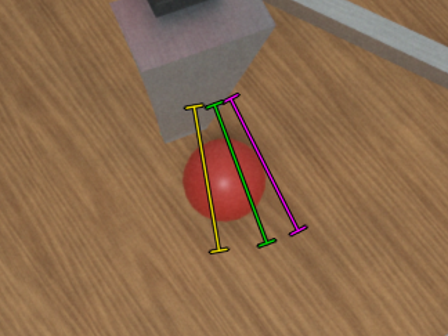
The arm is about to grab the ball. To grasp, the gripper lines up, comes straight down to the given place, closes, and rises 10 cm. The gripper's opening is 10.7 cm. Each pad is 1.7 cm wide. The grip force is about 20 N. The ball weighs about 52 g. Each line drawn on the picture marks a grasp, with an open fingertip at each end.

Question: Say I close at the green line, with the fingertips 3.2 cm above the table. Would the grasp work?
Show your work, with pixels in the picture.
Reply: Open fingertips: [214, 104] and [266, 243]
Way in: clear.
The fingers overlap it by 2.3 cm from their tips.
Width at the pads: 5.2 cm
Once gripped, the pads press on it about 15° from head-on.
Weight: about 52 g
Center of mass: [224, 180], 1.1 cm horizontally from the middle of where it's gripped
The pads can hold that.
Answer: Yes
